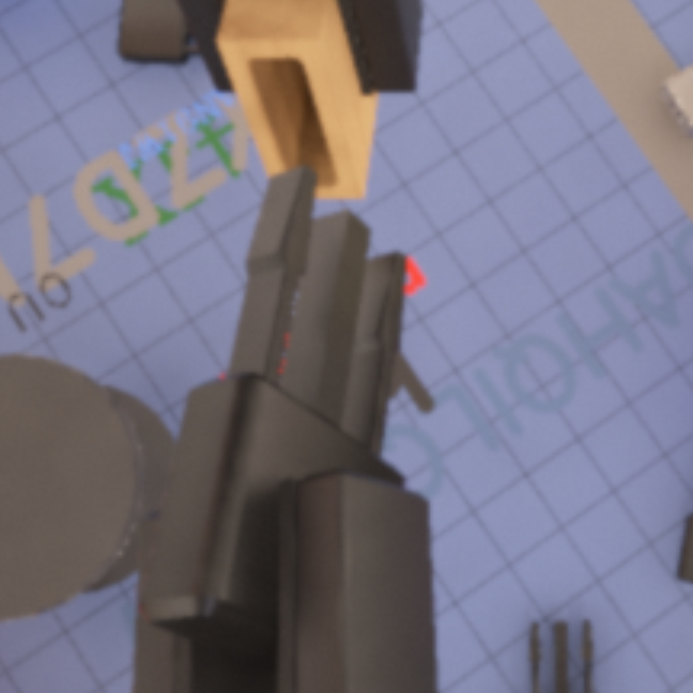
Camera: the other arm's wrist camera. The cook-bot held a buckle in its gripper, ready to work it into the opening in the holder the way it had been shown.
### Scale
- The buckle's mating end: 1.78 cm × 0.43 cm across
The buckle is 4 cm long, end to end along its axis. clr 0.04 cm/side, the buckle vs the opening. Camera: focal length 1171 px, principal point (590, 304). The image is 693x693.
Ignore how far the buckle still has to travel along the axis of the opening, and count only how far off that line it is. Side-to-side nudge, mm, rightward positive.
-5.6 mm

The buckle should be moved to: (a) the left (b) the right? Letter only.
a

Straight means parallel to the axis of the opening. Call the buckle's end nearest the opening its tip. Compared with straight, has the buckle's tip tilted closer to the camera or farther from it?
Closer to the camera.

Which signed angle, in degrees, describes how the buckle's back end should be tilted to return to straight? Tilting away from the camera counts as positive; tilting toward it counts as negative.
-2°

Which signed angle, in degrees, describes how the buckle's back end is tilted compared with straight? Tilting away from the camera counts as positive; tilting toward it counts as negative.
+2°

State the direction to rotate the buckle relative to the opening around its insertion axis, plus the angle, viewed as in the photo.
clockwise, 25°

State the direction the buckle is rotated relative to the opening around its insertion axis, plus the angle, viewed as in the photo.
counterclockwise, 25°

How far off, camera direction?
1.7 mm too close to the camera.

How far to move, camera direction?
1.7 mm away from the camera.
